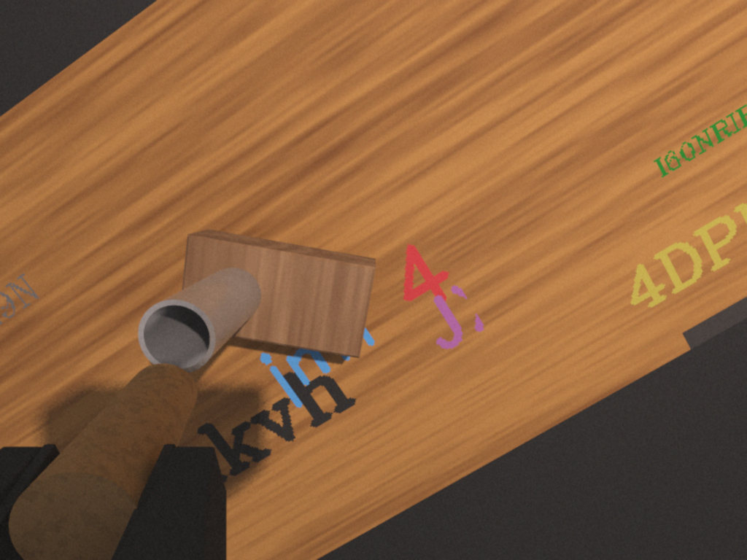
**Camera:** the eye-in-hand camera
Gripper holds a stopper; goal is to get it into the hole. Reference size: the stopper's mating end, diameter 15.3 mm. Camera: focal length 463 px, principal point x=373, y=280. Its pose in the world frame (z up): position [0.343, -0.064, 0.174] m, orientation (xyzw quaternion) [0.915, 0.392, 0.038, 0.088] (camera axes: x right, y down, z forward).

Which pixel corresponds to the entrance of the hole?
x=176, y=337
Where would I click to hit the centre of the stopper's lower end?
x=163, y=393
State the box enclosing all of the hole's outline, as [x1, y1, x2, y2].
[143, 305, 209, 368]
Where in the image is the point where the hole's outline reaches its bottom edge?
x=179, y=368
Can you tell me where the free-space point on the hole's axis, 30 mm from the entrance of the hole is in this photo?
x=105, y=390
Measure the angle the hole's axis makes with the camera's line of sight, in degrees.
29
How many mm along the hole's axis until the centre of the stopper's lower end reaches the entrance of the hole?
10 mm
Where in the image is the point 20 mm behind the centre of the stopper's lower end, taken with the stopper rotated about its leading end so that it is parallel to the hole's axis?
x=113, y=442
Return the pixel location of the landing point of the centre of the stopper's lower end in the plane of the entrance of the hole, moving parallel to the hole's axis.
x=181, y=375
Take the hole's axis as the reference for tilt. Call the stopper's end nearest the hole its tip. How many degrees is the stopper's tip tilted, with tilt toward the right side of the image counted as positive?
-9°
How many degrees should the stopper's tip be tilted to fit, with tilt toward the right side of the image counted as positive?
9°
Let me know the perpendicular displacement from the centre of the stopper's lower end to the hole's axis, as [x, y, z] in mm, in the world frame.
[-7.4, 6.4, 0.0]
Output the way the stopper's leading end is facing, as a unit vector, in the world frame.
[-0.11, -0.11, -0.99]
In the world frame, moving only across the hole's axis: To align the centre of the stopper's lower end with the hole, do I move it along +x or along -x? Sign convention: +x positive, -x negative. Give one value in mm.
-7
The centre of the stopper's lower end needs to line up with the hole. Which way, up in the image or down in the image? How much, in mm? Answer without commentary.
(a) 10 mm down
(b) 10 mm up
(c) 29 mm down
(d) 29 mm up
b
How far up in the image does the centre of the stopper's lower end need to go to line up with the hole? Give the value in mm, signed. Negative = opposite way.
10
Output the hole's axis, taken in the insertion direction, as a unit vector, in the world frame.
[0.00, 0.00, -1.00]
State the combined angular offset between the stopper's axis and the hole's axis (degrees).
9
